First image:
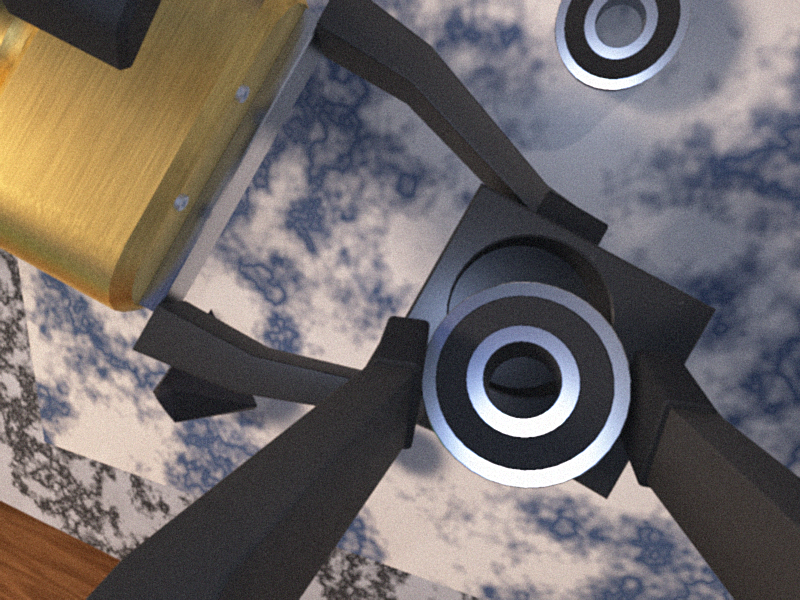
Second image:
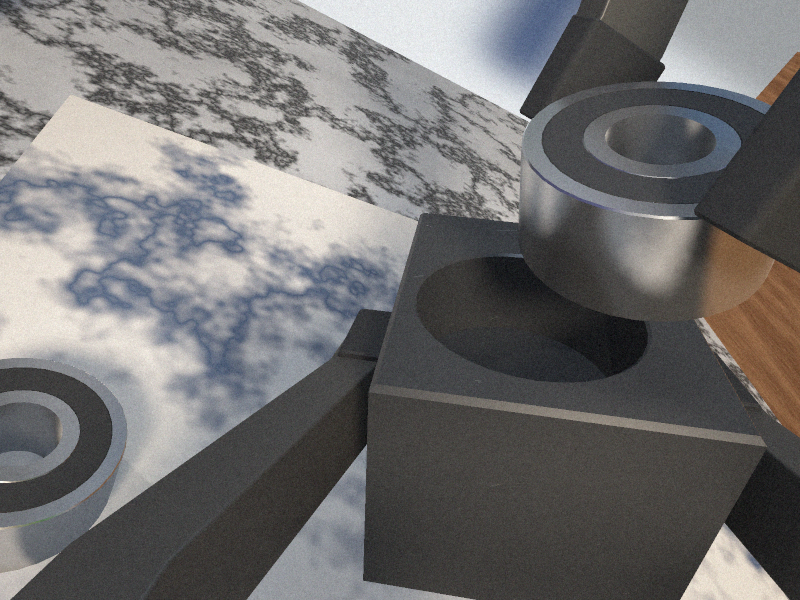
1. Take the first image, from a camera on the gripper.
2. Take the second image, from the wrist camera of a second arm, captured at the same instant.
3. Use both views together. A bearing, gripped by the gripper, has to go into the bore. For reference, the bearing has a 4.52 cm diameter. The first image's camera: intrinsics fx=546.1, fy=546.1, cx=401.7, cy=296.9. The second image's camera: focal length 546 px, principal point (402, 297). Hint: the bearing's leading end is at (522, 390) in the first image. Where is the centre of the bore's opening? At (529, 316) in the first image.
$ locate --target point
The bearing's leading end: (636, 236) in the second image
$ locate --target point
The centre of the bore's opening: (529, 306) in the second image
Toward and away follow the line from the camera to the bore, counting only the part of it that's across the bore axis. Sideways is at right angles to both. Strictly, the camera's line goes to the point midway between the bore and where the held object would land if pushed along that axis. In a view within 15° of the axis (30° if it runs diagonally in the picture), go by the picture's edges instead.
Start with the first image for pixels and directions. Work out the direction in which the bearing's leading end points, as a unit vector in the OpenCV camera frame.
[0.22, 0.27, 0.94]

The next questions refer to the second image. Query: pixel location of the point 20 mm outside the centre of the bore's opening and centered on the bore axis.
(548, 214)

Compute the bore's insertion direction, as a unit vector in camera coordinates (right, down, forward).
[-0.05, 0.85, 0.52]

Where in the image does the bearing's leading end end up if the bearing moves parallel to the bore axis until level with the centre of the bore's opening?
(616, 301)

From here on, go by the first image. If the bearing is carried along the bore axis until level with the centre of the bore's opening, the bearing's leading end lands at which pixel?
(515, 383)

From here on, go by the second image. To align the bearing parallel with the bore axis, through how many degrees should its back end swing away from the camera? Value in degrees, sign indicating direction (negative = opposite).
15

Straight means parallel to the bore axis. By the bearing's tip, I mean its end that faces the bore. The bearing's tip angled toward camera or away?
away

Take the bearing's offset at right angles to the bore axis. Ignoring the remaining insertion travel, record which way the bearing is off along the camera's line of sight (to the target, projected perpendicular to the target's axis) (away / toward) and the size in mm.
Away, 10.2 mm

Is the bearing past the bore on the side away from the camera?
Yes

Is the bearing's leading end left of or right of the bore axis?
Right

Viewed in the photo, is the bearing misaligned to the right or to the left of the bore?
Right

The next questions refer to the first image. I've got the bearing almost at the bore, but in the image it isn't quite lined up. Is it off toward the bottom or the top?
bottom

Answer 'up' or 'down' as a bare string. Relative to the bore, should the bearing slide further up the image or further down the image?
up
